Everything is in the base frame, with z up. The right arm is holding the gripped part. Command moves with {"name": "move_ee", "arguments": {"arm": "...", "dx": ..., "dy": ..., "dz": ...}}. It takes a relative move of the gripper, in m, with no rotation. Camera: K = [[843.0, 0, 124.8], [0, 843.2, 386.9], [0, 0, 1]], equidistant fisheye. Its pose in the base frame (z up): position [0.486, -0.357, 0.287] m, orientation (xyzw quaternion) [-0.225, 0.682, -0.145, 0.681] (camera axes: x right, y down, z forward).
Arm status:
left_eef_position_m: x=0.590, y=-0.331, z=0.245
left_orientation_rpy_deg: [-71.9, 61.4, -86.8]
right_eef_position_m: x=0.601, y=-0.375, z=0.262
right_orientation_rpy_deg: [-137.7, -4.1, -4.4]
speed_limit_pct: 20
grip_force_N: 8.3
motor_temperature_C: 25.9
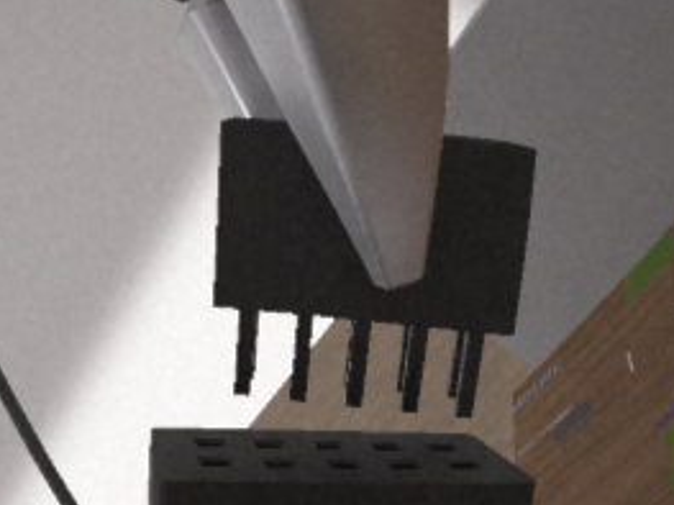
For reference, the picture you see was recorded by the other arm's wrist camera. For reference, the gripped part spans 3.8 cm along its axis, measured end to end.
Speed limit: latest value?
20%

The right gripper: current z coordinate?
0.262 m

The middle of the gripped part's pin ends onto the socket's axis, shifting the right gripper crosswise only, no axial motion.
{"name": "move_ee", "arguments": {"arm": "right", "dx": -0.016, "dy": 0.004, "dz": 0.004}}
